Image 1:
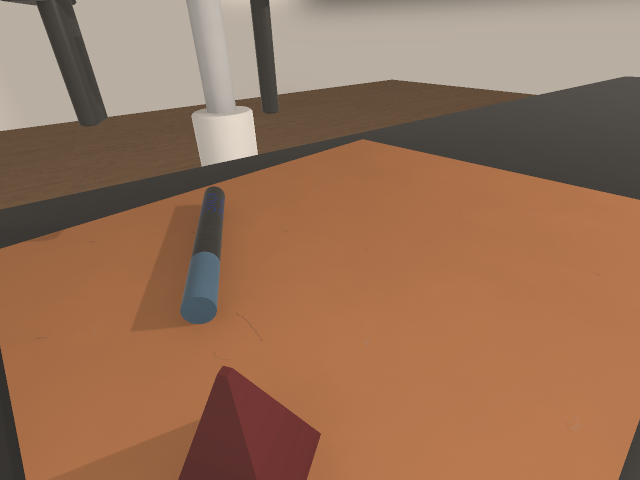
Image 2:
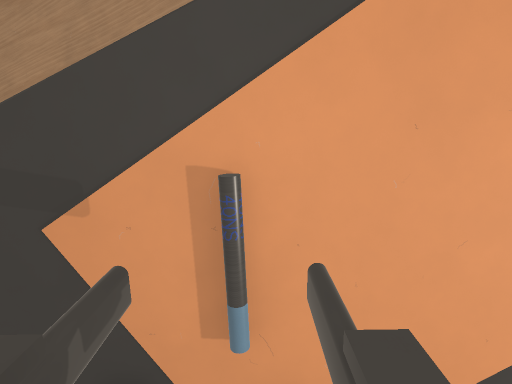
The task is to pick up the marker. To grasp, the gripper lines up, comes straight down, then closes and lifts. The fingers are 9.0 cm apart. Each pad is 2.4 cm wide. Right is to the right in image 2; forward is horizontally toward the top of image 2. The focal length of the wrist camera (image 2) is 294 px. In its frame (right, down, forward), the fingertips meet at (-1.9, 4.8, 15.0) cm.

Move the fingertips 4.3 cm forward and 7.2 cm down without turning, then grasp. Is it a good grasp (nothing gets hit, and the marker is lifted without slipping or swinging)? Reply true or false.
true

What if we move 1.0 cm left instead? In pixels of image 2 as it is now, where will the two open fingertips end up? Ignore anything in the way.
(111, 286) and (287, 284)

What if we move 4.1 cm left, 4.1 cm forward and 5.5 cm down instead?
(98, 187) and (233, 185)
